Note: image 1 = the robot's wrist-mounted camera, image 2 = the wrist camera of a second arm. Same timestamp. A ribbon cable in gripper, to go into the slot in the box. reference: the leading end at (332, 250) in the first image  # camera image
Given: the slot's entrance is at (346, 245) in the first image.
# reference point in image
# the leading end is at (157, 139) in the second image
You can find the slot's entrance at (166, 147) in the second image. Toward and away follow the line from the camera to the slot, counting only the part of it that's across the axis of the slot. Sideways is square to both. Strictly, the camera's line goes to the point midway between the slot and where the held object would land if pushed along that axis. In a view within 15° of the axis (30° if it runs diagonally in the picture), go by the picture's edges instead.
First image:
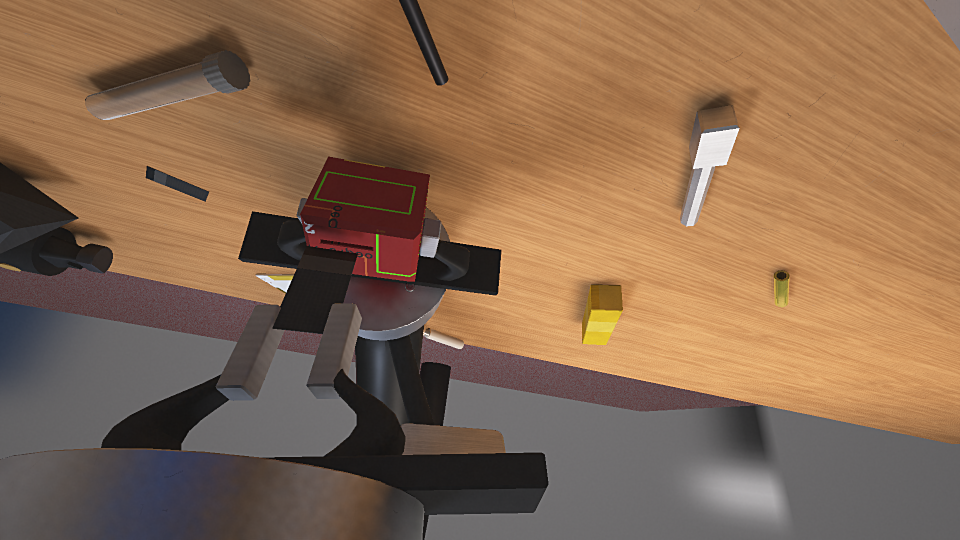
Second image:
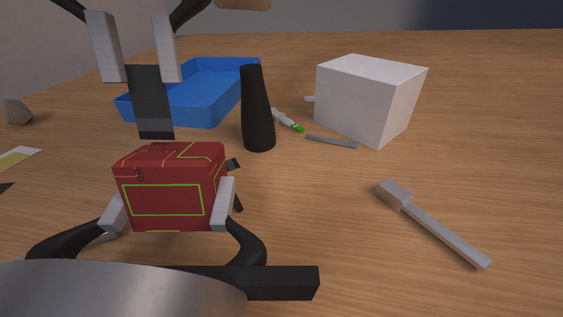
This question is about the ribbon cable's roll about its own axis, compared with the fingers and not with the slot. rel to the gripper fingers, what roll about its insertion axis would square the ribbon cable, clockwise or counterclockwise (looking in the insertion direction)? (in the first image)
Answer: counterclockwise
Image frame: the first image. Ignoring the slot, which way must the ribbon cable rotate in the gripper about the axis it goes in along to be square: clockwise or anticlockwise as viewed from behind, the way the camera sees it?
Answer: anticlockwise
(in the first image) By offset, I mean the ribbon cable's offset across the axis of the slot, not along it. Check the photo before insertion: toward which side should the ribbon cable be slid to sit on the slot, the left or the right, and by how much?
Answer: The right, 3.7 mm
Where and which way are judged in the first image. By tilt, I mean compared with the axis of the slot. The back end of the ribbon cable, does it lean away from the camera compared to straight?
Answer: No
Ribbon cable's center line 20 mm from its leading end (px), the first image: (315, 296)
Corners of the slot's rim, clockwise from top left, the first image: (319, 239), (372, 247), (372, 250), (320, 242)
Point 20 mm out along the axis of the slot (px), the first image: (330, 291)
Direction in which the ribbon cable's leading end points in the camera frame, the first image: [-0.01, -0.74, 0.68]
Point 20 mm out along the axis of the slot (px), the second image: (156, 104)
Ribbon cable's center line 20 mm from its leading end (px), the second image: (148, 95)
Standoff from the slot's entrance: 3.6 mm
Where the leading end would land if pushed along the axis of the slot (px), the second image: (159, 146)
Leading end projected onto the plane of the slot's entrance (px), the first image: (335, 242)
